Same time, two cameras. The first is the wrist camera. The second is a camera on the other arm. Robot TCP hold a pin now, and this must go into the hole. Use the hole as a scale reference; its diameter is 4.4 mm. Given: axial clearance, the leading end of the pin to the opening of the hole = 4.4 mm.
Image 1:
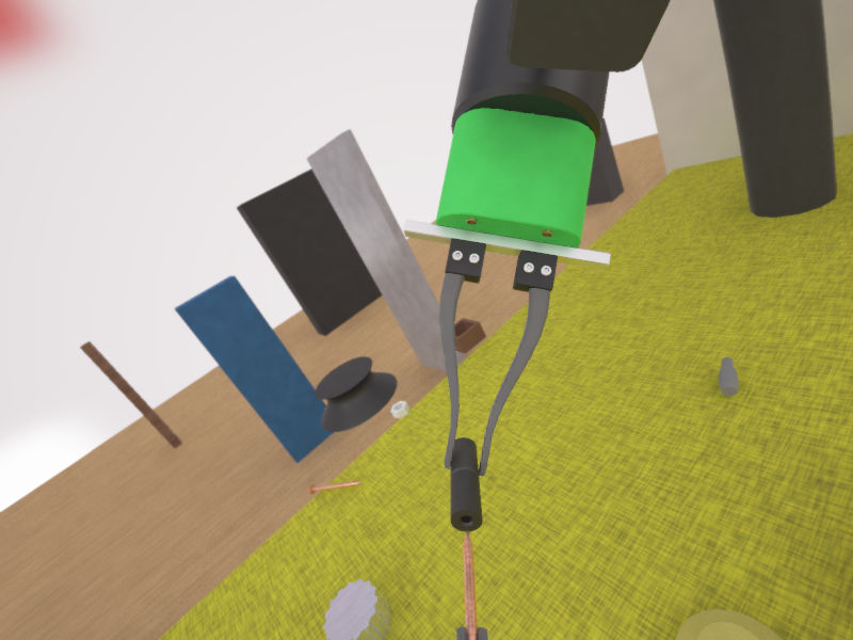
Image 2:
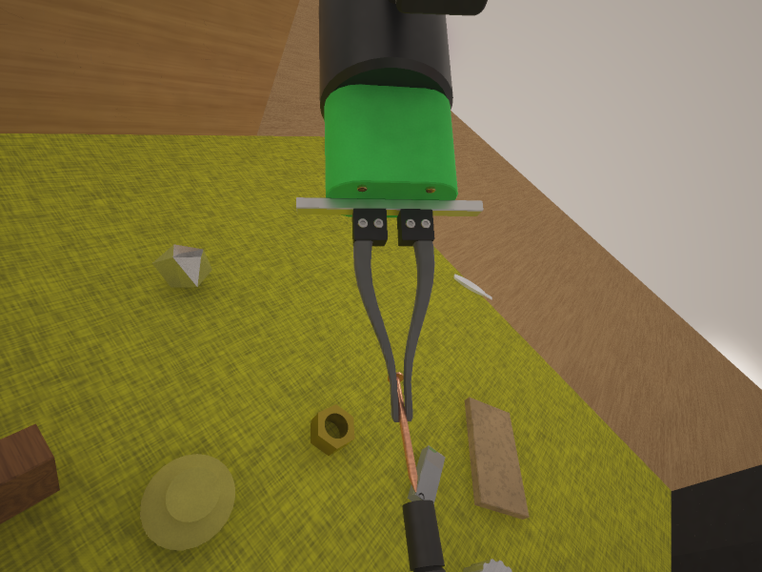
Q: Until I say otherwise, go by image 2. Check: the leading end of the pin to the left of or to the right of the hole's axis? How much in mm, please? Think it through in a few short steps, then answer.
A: Tip at [415, 492], hole at [417, 504]
Gap along the axis ≈ 4.4 mm
Pushed straight in, it lands at [417, 504]
Its miss has a component of 0.3 px to the left
Scale that way ≈ 2.52 px/mm
Offset = 0.3 / 2.52 = 0.1 mm
Answer: Left, 0.1 mm
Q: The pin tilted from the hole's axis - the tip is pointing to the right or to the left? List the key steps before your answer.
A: Tip at [415, 492]
30 mm back along its center line: [403, 423]
If it were straight, that would be at [405, 419]
The difference has a component of 2.0 px to the left
At about 2.16 px/mm, that's 2.0 / 2.16 = 0.9 mm
Its tail end leans asin(0.9 / 30) = 2° that way, so its tip points to the right
Answer: Right
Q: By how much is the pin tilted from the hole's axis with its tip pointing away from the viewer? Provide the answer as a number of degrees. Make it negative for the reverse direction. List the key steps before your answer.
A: Tip at [415, 492]
30 mm back along its center line: [403, 423]
If it were straight, that would be at [405, 419]
The difference has a component of 3.3 px away from the viewer
At about 0.87 px/mm, that's 3.3 / 0.87 = 3.8 mm
Its tail end leans asin(3.8 / 30) = 7° that way, so its tip points toward the viewer
Answer: -7
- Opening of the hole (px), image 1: [466, 521]
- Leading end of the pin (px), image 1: [467, 531]
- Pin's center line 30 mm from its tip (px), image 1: [471, 621]
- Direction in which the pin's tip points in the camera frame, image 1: [0.04, -0.56, 0.83]
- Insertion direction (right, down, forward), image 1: [0.05, -0.45, 0.89]
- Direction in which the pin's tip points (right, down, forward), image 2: [0.12, 0.64, -0.76]
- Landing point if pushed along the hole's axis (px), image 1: [466, 521]
